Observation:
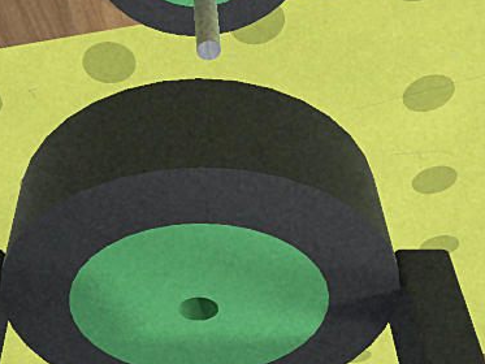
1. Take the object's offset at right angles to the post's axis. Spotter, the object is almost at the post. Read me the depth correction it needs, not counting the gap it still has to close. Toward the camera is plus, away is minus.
-2 mm

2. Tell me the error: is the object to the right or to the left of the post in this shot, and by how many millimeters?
To the left, 4 millimeters

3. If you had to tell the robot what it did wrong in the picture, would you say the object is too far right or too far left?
I'd say it's too far left.

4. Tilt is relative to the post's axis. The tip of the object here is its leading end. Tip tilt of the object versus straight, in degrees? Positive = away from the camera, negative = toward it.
+5°

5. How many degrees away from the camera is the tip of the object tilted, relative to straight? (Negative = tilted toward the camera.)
5°

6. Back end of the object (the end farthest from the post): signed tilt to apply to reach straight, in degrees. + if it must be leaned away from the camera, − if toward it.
5°
